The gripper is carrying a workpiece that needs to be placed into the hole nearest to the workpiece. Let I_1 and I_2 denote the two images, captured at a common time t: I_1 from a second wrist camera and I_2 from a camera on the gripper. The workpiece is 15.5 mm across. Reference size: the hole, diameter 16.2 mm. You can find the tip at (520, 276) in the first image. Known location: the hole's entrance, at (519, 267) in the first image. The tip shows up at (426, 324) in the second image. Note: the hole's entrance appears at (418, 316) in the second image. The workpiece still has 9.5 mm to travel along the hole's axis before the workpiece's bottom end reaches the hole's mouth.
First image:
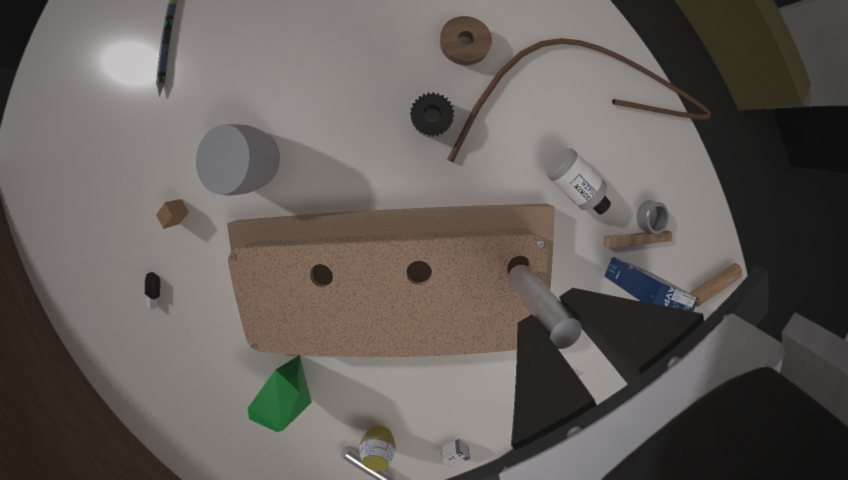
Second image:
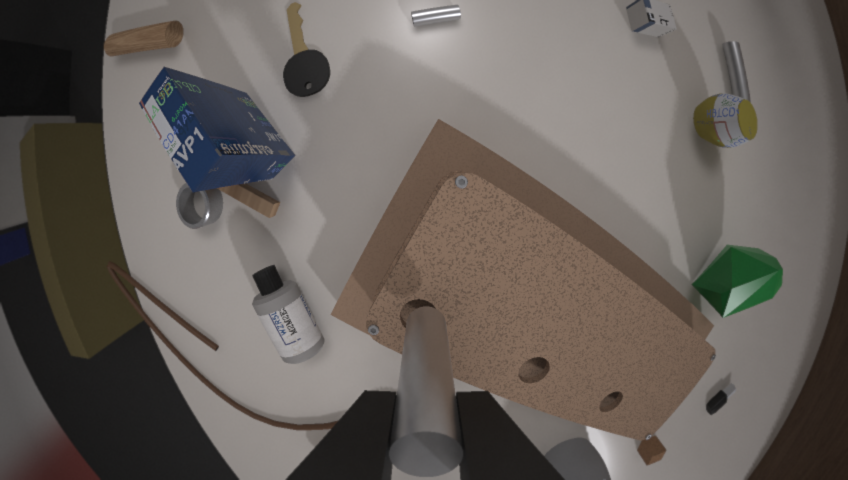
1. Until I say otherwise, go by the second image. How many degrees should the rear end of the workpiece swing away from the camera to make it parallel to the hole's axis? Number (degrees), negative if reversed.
4
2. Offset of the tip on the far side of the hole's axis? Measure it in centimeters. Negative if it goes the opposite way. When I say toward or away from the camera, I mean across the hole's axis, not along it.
-0.1
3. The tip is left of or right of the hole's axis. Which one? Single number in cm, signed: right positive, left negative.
0.3
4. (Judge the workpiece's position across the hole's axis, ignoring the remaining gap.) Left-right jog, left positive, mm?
3 mm
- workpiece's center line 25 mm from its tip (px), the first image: (533, 293)
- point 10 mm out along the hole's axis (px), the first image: (523, 272)
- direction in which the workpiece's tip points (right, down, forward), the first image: [-0.03, -0.27, 0.96]
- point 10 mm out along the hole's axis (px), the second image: (418, 328)
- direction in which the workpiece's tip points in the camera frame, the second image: [0.01, -0.17, 0.98]
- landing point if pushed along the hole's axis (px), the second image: (426, 313)
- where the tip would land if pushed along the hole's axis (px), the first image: (516, 271)
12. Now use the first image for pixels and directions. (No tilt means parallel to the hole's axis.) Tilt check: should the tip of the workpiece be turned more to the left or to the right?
right
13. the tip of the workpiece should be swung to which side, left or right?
right
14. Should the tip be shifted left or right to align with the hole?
right
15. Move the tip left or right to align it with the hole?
right
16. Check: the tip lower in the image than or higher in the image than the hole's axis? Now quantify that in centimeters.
0.3 cm lower
